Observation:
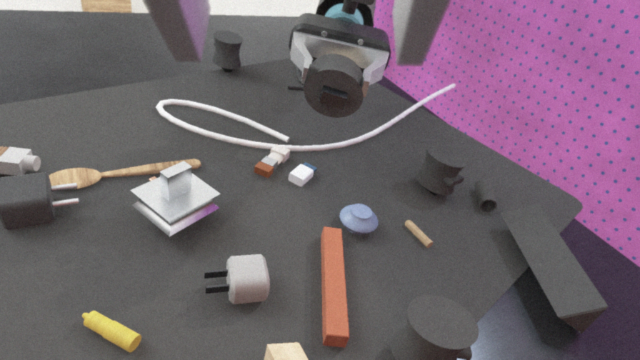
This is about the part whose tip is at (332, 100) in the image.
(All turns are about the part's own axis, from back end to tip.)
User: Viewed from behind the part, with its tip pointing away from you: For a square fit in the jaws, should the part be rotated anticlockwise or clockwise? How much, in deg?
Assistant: clockwise, 6 deg
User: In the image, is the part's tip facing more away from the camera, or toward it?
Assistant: toward
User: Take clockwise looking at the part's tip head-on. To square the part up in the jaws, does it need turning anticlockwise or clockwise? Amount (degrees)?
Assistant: anticlockwise, 6 deg
